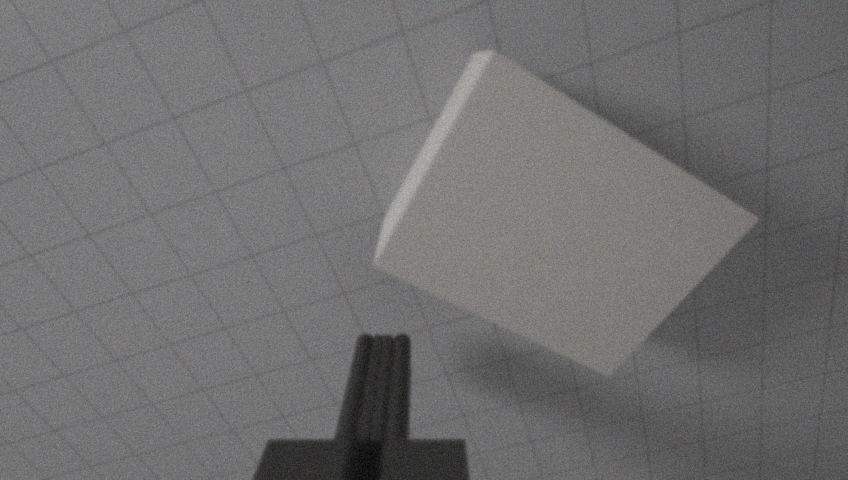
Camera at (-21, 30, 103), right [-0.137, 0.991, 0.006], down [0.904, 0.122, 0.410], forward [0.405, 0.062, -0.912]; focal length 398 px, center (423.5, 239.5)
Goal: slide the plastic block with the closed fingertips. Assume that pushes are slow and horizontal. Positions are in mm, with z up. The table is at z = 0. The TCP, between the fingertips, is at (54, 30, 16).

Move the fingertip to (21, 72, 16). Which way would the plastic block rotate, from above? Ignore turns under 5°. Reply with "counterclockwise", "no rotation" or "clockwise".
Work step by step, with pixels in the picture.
The push goes from (384, 358) to (567, 271).
In the picture, it goes mostly right.
The center of mass is at (543, 218).
The push's line passes below the center of mass.
Pushing right, below the center of mass, turns it counterclockwise.
Answer: counterclockwise

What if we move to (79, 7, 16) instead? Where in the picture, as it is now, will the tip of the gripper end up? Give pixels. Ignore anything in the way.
(298, 416)

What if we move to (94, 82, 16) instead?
(532, 471)

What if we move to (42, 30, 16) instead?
(389, 322)

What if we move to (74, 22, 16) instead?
(351, 408)
